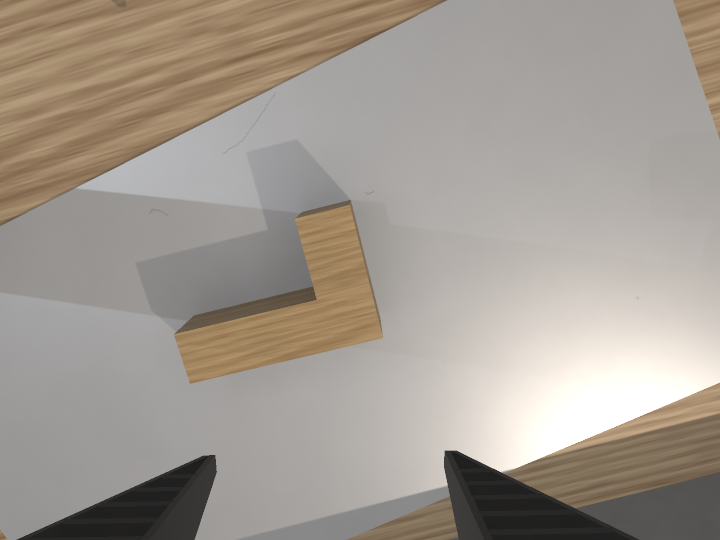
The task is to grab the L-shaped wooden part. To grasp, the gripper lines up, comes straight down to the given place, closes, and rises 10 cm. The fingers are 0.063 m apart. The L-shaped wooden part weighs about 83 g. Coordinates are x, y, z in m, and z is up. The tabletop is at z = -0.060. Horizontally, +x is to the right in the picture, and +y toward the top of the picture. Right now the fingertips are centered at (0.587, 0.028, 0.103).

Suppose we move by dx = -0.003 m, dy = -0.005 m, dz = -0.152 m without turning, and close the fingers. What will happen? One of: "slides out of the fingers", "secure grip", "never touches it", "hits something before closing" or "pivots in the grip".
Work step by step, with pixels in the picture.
Open fingertips: (283, 322) and (397, 319)
Their height above the table: 0.011 m
Way in: a finger hits the L-shaped wooden part at (270, 340).
Answer: hits something before closing
